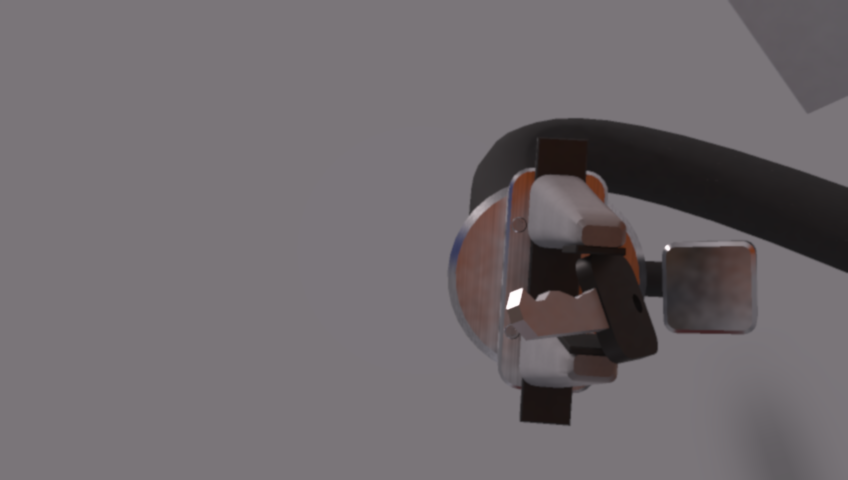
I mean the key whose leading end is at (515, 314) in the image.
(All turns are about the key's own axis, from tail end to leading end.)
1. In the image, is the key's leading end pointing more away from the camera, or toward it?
toward

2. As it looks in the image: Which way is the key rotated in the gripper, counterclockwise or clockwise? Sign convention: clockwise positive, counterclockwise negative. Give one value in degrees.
-24

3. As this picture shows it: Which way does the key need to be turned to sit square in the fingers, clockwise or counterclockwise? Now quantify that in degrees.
clockwise, 24°
